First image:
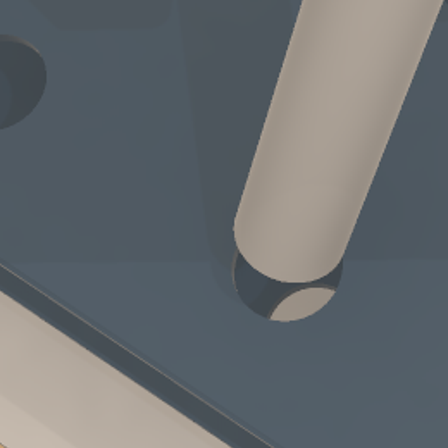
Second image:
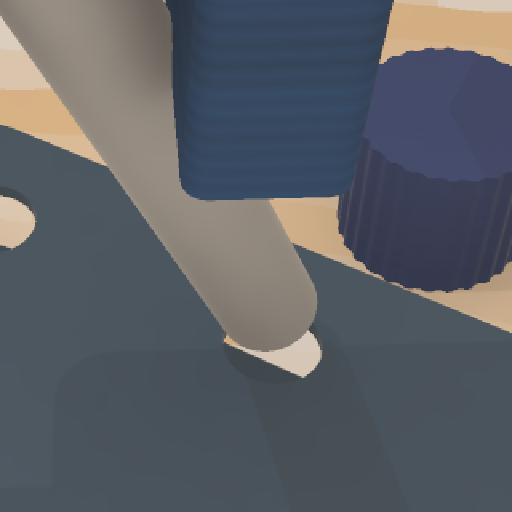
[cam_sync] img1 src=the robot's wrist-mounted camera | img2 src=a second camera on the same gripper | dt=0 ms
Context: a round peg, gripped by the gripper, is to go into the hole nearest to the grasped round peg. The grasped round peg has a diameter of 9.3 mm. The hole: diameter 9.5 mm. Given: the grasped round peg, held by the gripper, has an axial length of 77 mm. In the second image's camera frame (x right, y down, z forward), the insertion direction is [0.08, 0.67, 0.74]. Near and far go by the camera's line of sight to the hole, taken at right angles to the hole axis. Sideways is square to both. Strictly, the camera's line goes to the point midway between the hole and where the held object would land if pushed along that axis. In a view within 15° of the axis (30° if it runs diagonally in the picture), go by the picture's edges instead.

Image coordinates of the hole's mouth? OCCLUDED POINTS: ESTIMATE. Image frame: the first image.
(287, 265)

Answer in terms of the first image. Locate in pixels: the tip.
(290, 233)

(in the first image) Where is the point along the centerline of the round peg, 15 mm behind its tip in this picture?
(329, 121)

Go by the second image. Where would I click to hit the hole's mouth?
(272, 343)

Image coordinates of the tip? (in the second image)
(266, 304)

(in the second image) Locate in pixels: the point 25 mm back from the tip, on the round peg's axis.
(201, 198)

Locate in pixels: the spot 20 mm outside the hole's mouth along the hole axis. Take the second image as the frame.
(288, 204)

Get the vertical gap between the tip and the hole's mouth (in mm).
6.9 mm

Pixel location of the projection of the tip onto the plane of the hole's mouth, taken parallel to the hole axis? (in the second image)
(262, 348)

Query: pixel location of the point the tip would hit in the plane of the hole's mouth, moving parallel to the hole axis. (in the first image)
(299, 259)

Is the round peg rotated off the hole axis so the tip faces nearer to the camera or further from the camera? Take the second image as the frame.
further

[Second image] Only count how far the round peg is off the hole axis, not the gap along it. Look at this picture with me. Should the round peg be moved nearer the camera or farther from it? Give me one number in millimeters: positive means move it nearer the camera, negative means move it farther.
-0.8 mm

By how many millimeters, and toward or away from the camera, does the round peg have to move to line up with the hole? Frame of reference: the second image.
0.8 mm away from the camera.

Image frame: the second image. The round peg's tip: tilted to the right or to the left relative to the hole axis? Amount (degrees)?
right, 14°

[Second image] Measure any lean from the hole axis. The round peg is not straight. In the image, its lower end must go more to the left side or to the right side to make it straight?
left
